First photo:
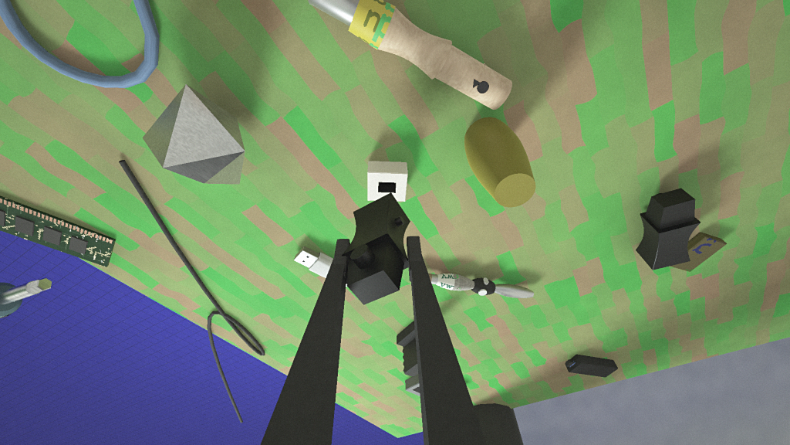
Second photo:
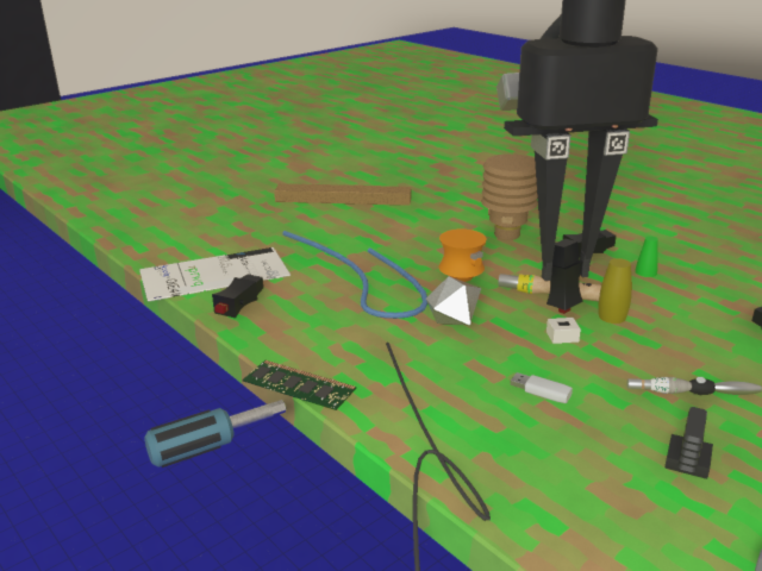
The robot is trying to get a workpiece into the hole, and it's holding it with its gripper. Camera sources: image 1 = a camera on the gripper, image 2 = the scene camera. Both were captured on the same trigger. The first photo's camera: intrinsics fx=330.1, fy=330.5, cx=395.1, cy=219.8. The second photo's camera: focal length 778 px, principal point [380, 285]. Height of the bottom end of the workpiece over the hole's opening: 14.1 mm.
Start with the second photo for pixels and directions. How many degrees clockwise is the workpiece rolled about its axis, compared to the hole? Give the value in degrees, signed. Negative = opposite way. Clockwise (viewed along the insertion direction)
-34

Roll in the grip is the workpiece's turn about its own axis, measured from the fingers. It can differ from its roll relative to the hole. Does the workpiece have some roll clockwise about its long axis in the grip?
No

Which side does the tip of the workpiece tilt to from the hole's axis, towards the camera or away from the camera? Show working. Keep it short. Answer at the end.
Tip at [564, 311]
50 mm back along its center line: [564, 253]
If it were straight, that would be at [571, 255]
The difference has a component of 2.1 px away from the camera
At about 0.55 px/mm, that's 2.1 / 0.55 = 3.8 mm
Its rear end leans asin(3.8 / 50) = 4° that way, so its tip points towards the camera
Answer: Towards

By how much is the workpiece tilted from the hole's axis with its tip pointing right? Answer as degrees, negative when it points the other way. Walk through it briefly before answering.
Tip at [564, 311]
50 mm back along its center line: [564, 253]
If it were straight, that would be at [571, 255]
The difference has a component of 6.5 px left
At about 1.33 px/mm, that's 6.5 / 1.33 = 4.9 mm
Its rear end leans asin(4.9 / 50) = 6° that way, so its tip points right
Answer: 6

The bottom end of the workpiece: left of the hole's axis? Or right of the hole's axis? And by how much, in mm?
Left, 0.5 mm

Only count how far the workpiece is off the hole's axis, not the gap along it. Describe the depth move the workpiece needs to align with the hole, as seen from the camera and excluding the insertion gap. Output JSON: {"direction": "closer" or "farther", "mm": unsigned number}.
{"direction": "farther", "mm": 4.9}

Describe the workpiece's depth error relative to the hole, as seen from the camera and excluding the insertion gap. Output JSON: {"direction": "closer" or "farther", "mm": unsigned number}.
{"direction": "closer", "mm": 4.9}
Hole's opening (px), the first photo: [387, 187]
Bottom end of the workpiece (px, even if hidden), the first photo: [382, 209]
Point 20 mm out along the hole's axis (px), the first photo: [387, 209]
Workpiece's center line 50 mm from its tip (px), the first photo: [375, 273]
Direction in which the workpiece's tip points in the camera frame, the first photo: [0.03, -0.54, 0.84]
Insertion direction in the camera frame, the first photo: [-0.03, -0.63, 0.78]
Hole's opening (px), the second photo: [563, 323]
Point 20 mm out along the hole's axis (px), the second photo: [566, 302]
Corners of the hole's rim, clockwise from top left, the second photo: [557, 322], [568, 321], [570, 325], [559, 326]
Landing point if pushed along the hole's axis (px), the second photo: [562, 326]
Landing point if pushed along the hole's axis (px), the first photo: [382, 194]

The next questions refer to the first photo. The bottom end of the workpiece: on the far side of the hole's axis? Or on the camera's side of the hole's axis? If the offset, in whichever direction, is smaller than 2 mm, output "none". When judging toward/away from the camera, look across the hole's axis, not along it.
Far side

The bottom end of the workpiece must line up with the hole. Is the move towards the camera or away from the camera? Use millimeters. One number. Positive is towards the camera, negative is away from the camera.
4.3
